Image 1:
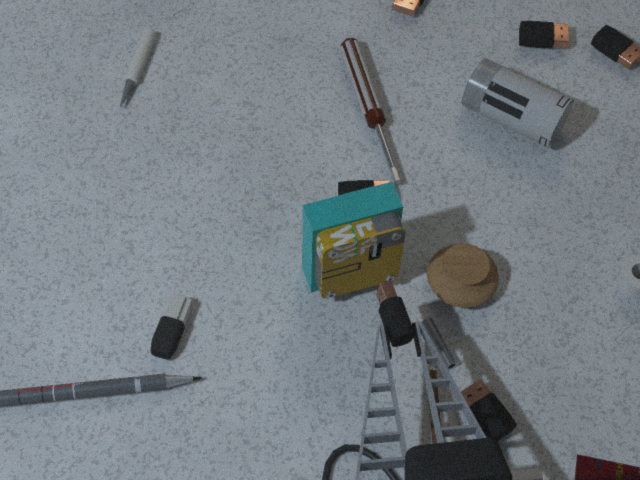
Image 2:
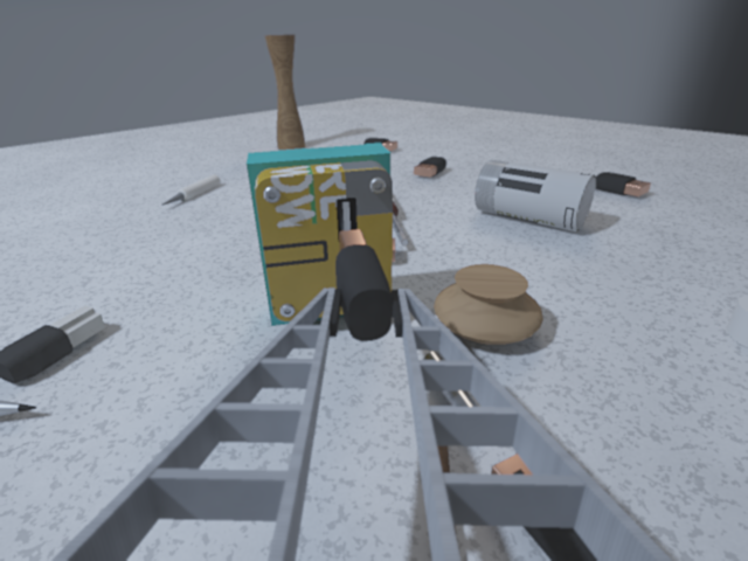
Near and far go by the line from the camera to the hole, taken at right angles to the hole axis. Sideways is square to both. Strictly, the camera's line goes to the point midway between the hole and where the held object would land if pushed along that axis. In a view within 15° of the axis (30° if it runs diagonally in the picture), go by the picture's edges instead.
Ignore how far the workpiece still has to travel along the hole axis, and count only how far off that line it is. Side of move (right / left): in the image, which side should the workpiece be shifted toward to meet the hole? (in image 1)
Right
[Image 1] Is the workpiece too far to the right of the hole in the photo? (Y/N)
N
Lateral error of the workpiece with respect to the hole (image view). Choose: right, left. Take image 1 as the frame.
Left
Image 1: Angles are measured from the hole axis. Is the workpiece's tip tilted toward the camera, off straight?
Yes.
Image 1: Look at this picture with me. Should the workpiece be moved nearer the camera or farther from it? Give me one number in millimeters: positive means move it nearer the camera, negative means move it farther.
+2.0 mm
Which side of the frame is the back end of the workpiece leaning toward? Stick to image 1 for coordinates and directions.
Left
